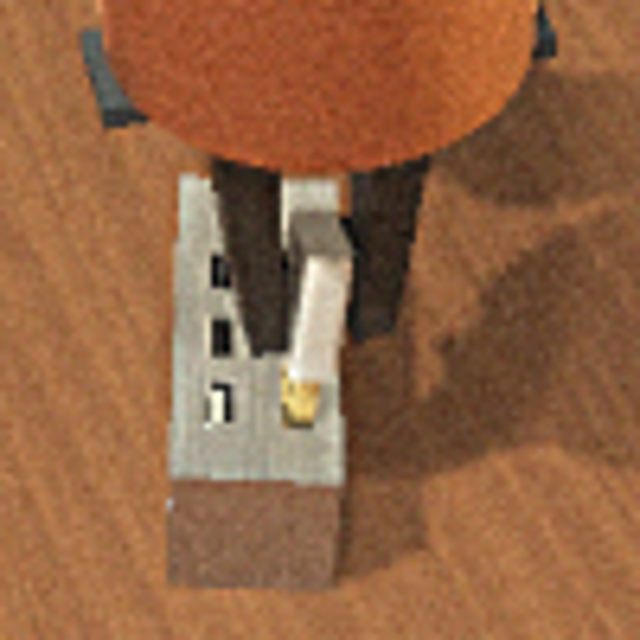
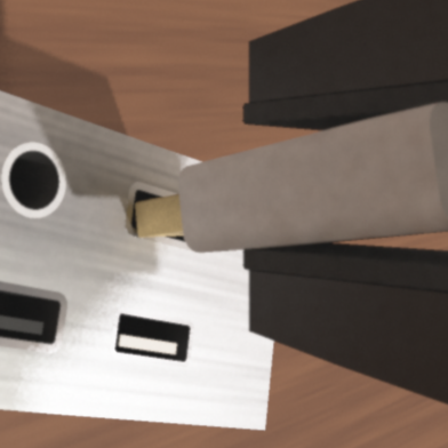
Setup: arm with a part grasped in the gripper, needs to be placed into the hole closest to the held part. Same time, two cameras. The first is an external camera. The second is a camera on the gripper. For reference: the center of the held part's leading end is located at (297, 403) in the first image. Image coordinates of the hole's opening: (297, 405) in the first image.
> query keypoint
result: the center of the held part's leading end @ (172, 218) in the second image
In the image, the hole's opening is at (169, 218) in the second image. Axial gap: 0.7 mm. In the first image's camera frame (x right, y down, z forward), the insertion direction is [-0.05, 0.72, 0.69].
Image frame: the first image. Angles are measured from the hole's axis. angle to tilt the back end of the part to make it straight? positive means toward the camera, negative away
+5°
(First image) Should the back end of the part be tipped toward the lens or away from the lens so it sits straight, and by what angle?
Toward the lens, 5°
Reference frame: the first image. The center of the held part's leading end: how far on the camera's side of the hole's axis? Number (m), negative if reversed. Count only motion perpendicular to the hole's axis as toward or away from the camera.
0.0000
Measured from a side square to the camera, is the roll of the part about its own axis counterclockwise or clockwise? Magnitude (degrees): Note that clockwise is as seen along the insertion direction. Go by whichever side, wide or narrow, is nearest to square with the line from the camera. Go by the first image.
Can't tell exactly from this view: somewhere between 15° counterclockwise and 54° counterclockwise. A closer look or another angle would help.
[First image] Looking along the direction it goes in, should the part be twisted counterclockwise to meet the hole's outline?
No.
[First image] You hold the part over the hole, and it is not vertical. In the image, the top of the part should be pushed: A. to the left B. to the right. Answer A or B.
A
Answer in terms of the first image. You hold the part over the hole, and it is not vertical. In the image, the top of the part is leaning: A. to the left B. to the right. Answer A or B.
B
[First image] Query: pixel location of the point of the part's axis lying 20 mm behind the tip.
(308, 324)
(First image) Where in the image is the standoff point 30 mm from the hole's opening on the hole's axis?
(306, 293)
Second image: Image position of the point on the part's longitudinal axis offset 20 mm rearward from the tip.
(290, 199)
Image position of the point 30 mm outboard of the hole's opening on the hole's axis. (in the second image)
(379, 207)
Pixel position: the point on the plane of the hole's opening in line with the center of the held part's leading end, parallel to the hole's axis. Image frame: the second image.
(169, 218)
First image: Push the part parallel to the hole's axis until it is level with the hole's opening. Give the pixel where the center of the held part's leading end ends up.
(296, 405)
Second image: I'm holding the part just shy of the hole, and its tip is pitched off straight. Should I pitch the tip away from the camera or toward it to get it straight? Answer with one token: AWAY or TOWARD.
TOWARD
